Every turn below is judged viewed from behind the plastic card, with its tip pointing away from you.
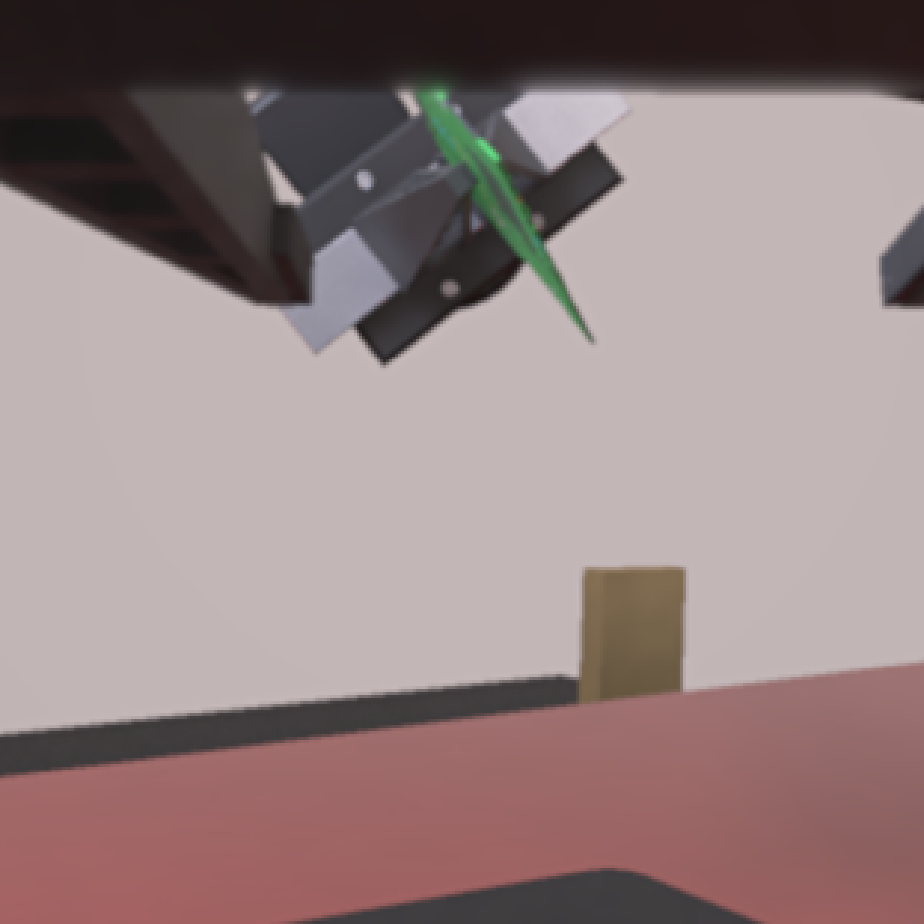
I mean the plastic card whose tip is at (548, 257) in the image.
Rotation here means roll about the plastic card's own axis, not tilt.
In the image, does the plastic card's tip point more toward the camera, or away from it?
Toward
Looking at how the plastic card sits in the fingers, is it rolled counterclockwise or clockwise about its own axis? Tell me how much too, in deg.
Counterclockwise, 4°
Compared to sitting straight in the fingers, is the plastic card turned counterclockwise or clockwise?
Counterclockwise
